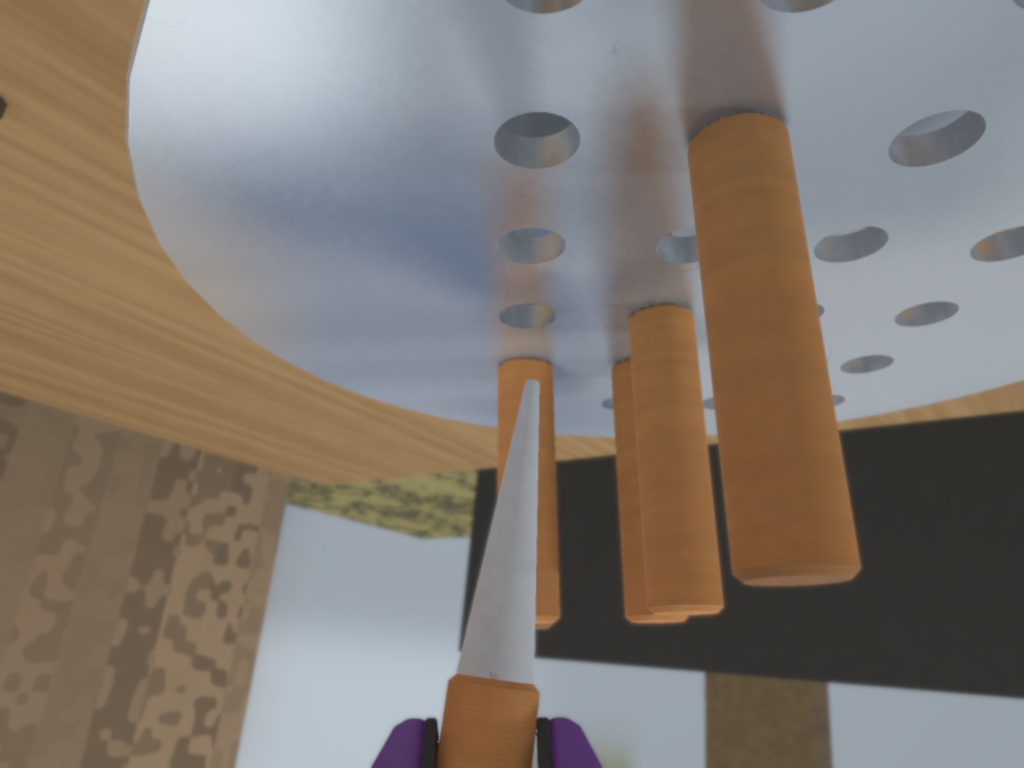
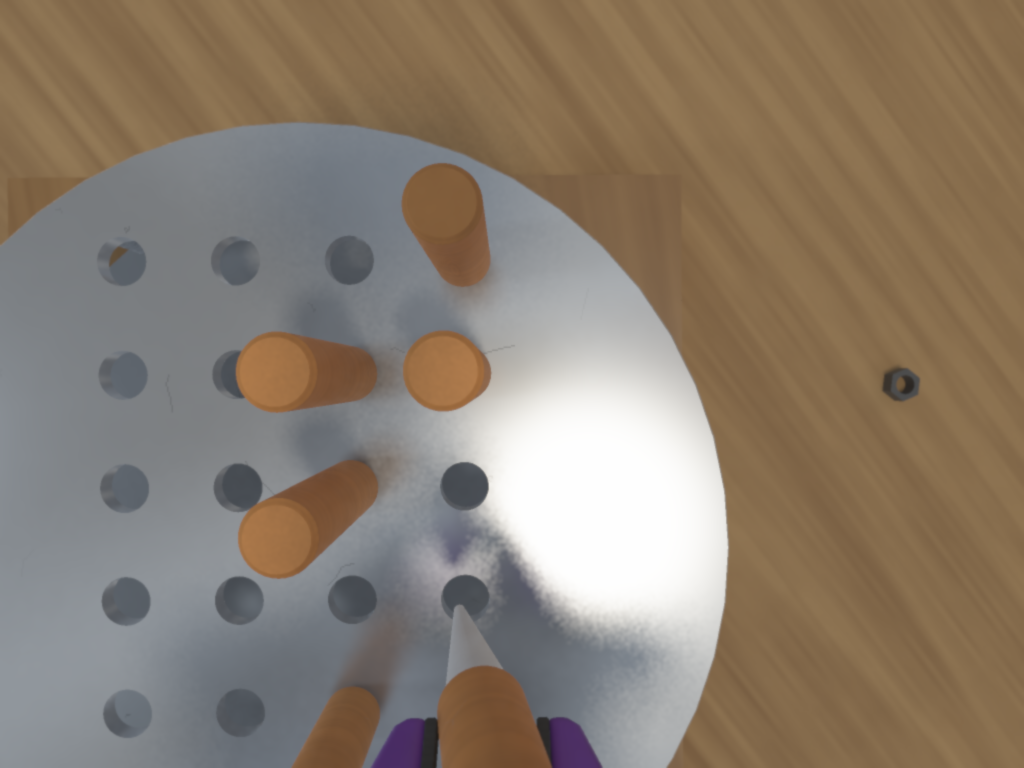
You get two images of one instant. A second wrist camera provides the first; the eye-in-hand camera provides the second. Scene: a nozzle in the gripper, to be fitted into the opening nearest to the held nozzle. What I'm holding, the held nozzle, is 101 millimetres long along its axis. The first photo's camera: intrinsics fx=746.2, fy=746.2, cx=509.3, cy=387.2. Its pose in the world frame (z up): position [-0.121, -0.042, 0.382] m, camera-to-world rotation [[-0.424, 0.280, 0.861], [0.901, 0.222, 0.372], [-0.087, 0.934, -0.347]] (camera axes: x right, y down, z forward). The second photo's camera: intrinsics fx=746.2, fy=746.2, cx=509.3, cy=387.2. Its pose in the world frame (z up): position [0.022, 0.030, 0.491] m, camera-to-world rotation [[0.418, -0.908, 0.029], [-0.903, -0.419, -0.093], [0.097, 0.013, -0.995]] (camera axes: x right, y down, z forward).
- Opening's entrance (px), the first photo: [531, 246]
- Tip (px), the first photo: [532, 382]
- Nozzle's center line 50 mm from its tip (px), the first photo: [489, 719]
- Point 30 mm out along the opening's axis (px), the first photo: [534, 419]
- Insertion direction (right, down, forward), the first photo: [-0.01, -0.94, 0.35]
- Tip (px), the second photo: [459, 610]
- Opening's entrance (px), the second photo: [465, 598]
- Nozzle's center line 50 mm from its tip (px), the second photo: [485, 724]
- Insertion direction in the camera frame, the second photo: [0.00, -0.01, 1.00]
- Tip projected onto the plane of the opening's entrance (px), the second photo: [465, 580]
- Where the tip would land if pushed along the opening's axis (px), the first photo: [530, 260]
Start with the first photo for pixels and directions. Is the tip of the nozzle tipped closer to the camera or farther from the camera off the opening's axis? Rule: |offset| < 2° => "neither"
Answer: neither
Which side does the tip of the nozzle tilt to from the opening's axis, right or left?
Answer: Right
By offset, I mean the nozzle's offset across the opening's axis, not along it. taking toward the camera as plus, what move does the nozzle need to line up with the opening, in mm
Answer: +4.3 mm
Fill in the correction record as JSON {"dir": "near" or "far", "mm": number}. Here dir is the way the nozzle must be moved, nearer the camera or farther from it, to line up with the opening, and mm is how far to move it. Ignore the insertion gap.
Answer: {"dir": "near", "mm": 4.3}
